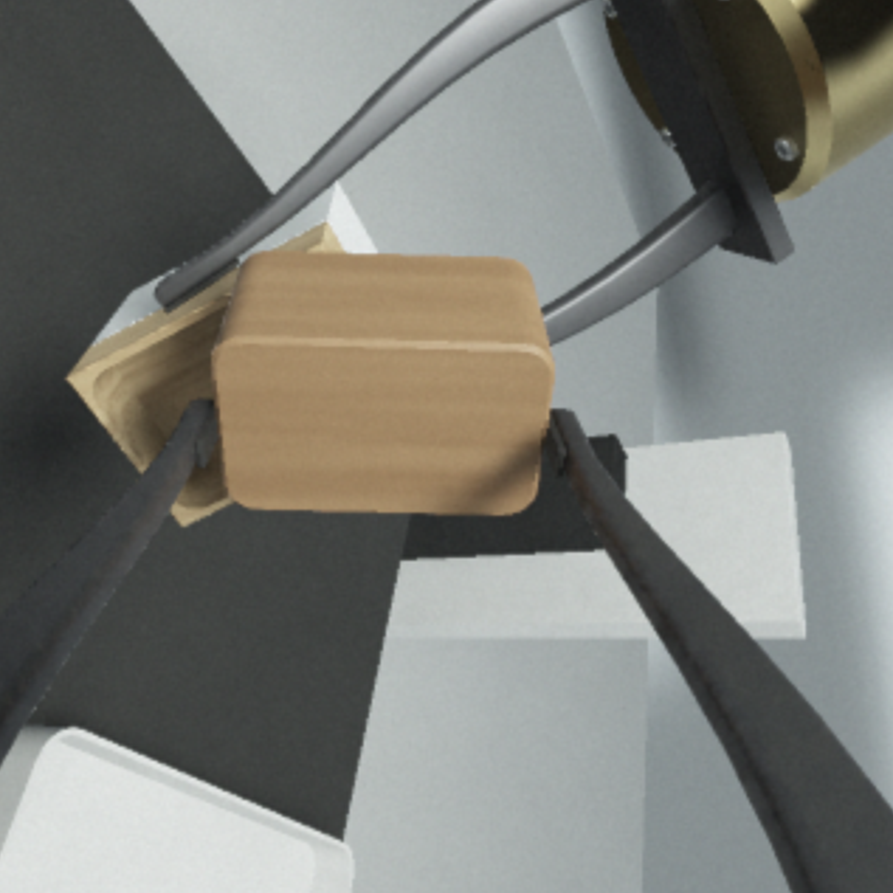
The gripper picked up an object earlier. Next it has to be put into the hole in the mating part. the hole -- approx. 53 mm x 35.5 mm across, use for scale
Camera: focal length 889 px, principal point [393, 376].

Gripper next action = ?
Tilt the object's tail end 9 deg closer to the camera, pivoting on its leading end. Roll it 30 deg counterclockwise, as seen from its tail end. Move the object 23.3 mm left and 19.4 mm farther from the camera. Then guide it straight in.
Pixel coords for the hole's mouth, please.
[246, 397]
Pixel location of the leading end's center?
[384, 335]
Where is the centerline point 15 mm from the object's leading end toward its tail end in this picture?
[383, 382]
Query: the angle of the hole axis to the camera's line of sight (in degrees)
29
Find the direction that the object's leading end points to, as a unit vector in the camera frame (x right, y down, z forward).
[0.00, -0.57, 0.82]
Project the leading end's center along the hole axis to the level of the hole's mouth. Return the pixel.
[384, 330]
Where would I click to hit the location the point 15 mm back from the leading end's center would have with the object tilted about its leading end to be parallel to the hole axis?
[383, 371]
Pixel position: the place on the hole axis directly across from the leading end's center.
[243, 403]
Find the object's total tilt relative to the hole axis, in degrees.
9
